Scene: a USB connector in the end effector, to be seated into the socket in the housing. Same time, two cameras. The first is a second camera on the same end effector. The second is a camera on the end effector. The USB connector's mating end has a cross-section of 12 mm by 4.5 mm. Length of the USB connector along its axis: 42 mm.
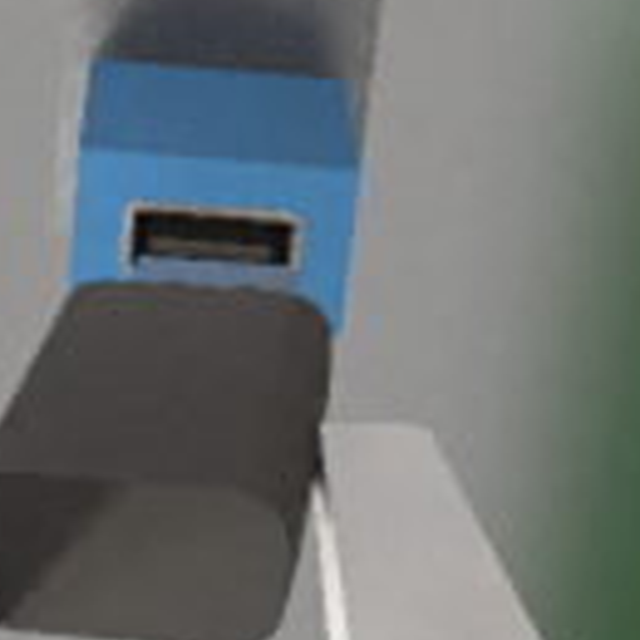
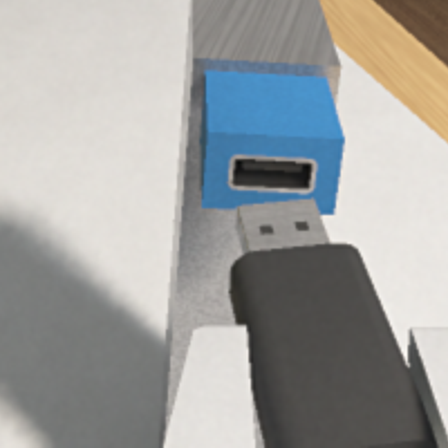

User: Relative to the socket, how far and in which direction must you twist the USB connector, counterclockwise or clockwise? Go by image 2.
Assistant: Twist it 3.9° clockwise.
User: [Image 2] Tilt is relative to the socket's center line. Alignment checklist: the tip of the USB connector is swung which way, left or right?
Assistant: left
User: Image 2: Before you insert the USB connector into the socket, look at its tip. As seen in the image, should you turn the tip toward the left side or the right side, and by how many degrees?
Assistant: The right side, 7.0 degrees
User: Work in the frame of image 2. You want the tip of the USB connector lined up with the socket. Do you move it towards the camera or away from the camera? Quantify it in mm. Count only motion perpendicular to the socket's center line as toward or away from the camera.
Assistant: Towards, 0.5 mm
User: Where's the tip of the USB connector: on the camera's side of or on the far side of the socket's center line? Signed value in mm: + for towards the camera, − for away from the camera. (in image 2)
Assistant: -0.5
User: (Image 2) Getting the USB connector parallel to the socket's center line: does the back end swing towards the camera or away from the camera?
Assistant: Towards
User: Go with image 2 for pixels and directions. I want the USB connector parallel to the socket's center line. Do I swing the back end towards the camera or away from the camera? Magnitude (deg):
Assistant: Towards, 6.3°
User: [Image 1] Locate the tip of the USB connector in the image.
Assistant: (217,289)
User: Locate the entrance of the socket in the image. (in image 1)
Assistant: (211,244)
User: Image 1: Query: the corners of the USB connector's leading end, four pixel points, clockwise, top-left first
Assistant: (138,254), (300,266), (297,323), (137,311)
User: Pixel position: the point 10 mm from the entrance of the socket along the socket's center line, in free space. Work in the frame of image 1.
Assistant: (212,301)
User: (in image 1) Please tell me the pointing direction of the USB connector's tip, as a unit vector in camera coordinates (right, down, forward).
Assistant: [0.15, -0.32, 0.94]
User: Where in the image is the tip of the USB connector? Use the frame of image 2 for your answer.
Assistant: (274,212)
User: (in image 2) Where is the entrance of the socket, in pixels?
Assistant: (272,174)
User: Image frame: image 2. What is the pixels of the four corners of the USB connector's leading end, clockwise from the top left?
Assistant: (236,204), (314,197), (312,220), (235,227)
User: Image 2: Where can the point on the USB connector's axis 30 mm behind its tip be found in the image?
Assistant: (329,383)
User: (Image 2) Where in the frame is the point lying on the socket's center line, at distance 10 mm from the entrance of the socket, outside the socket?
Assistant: (278,213)
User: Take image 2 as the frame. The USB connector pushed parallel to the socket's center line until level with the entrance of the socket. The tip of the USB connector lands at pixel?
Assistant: (269,177)
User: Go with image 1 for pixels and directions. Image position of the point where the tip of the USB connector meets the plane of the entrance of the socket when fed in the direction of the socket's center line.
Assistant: (216,237)
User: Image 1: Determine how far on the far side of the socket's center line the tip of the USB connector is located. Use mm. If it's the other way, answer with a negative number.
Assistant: -0.6
